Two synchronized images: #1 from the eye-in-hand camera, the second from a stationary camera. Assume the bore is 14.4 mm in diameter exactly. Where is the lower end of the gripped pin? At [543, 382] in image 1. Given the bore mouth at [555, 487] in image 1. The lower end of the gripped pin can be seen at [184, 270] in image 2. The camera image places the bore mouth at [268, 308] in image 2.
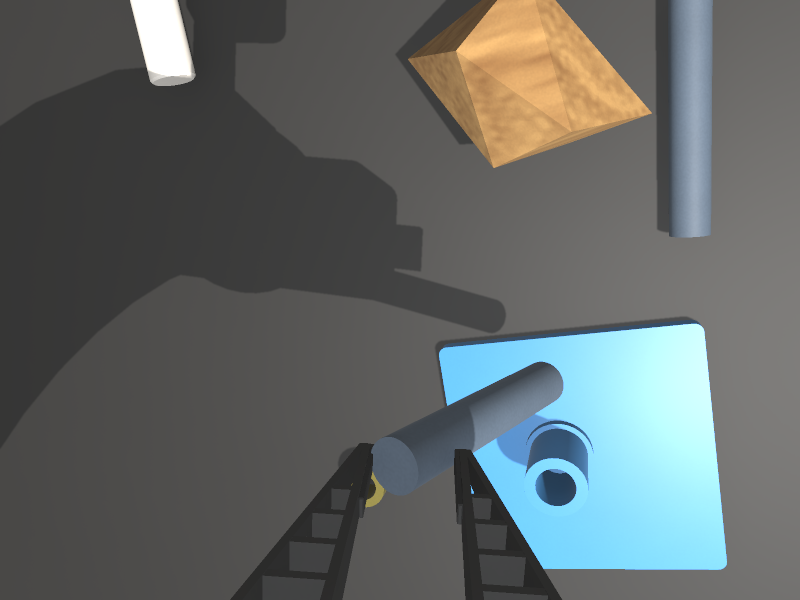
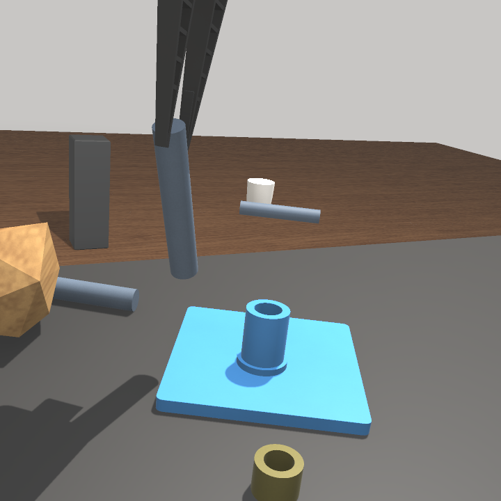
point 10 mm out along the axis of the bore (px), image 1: [554, 501]
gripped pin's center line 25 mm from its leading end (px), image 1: [507, 402]
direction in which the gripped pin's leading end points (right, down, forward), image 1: [0.60, -0.14, 0.79]
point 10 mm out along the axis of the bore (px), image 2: [270, 290]
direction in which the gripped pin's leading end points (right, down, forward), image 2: [0.01, 0.77, 0.64]
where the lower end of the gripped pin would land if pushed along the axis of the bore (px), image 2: [182, 297]
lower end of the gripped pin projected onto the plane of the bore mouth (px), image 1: [546, 369]
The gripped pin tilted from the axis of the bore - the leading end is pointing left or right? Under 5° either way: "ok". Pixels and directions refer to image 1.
right
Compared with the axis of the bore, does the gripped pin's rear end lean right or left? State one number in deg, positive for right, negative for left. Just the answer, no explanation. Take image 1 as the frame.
-21
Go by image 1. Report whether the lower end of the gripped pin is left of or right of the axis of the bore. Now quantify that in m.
0.0087 m left
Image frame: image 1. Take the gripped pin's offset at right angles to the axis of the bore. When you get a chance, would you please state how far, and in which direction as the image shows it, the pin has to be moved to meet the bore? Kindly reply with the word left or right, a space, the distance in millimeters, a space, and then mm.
right 8.7 mm
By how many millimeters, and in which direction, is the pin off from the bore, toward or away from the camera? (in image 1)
43.3 mm toward the camera
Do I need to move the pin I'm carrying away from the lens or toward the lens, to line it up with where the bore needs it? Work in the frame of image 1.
I need to move it away from the lens.
